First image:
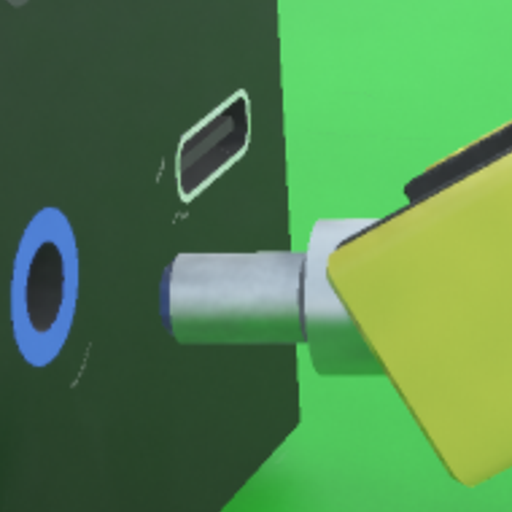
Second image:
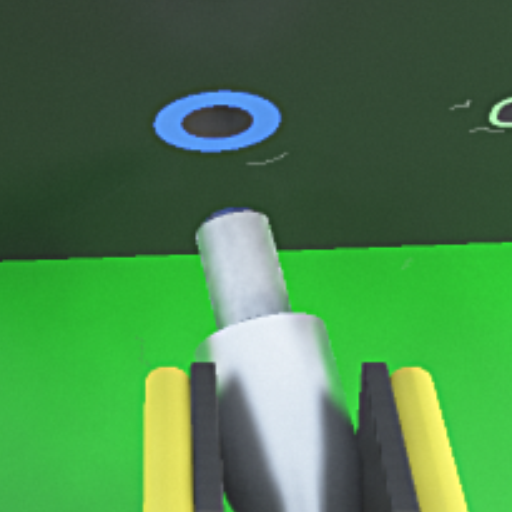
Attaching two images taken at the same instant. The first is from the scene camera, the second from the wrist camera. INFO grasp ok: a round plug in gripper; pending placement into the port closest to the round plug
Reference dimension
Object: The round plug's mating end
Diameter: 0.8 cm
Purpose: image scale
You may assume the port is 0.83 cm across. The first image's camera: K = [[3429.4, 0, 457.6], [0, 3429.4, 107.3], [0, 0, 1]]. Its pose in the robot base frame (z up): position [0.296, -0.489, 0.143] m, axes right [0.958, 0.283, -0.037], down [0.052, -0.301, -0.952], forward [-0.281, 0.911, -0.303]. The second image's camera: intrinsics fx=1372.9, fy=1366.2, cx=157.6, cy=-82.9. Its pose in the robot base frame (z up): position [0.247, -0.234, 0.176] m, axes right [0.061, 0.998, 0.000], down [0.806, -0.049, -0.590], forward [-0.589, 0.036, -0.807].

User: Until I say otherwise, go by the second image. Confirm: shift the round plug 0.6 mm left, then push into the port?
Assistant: Not yet. Swing the round plug's rear end 9.0° left, pivoting on its tip. Then make that move, and push it straight in.
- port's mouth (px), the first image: (44, 286)
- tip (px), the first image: (167, 298)
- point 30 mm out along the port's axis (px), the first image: (358, 312)
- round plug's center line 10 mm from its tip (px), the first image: (277, 297)
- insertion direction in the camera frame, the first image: [-0.95, -0.06, 0.30]
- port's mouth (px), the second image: (217, 122)
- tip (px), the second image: (229, 219)
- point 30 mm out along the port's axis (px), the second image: (236, 386)
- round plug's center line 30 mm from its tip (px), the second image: (299, 501)
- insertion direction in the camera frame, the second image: [-0.04, -0.81, 0.59]
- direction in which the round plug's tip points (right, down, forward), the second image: [-0.19, -0.78, 0.60]
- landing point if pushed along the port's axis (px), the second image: (222, 123)
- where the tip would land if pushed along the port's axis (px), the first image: (47, 288)
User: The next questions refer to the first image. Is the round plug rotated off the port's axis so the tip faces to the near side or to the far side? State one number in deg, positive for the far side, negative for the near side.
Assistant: -7.6
